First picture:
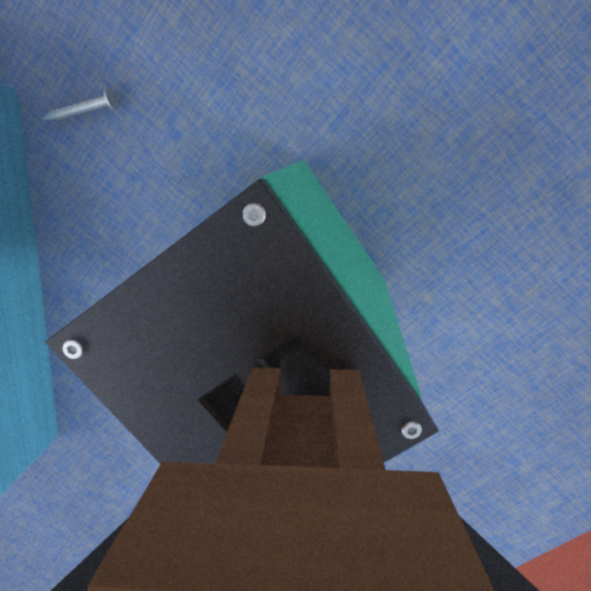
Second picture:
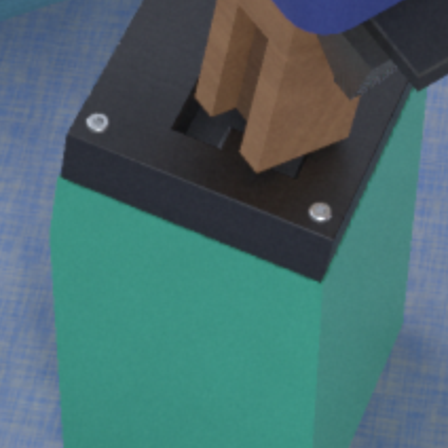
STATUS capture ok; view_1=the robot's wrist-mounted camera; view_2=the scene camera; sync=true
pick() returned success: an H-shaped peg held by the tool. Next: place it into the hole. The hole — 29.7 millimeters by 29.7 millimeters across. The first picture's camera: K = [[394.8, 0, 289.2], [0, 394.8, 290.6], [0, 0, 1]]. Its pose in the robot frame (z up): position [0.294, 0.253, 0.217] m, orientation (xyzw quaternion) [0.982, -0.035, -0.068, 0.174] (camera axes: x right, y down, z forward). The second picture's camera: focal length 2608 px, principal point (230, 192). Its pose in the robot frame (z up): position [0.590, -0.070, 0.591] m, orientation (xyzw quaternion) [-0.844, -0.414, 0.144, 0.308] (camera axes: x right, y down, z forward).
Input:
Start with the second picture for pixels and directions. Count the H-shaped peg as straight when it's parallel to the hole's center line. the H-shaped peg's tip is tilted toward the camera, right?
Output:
yes
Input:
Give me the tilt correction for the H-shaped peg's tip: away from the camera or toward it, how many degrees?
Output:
Away from the camera, 5°
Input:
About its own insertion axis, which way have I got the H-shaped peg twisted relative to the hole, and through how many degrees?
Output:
Clockwise, through 35 degrees.
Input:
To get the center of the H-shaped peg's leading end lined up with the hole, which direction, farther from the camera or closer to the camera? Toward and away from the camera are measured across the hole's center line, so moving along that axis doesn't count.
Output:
farther
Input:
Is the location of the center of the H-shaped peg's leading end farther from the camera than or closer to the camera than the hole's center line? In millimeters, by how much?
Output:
3.9 mm closer
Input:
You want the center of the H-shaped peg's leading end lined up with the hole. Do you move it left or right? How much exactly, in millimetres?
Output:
3.7 mm left
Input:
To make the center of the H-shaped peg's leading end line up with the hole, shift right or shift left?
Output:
left
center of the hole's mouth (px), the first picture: (283, 412)
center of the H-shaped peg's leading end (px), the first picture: (304, 416)
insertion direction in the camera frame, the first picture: [0.01, -0.27, 0.96]
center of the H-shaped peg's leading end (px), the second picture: (270, 118)
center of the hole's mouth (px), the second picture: (257, 106)
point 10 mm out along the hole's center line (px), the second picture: (264, 79)
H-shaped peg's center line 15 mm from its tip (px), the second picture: (282, 74)
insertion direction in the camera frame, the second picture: [-0.14, 0.60, 0.79]
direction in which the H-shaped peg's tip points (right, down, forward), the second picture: [-0.17, 0.65, 0.74]
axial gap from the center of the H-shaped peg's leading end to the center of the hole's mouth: 1.6 mm
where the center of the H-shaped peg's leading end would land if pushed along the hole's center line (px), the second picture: (269, 122)
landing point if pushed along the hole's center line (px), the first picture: (304, 412)
